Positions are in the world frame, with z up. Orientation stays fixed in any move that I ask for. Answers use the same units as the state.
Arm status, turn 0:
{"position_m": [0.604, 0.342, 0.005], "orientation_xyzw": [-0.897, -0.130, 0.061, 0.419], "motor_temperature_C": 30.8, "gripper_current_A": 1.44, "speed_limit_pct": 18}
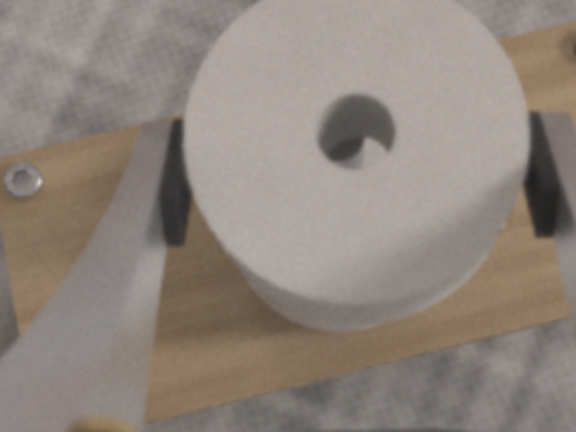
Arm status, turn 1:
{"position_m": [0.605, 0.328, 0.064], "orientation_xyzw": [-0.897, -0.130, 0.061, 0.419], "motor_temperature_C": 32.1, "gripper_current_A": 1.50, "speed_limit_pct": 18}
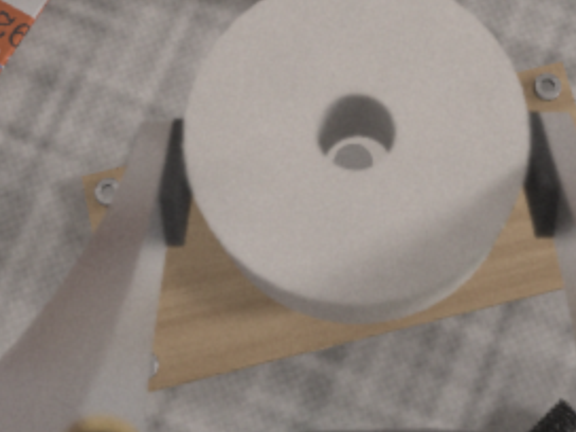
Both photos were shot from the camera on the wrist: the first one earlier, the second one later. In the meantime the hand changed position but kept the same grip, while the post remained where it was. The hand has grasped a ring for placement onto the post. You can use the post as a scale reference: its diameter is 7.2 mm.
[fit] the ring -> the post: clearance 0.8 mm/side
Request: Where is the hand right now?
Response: [0.605, 0.328, 0.064]

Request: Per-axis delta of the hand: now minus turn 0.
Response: [0.001, -0.014, 0.059]
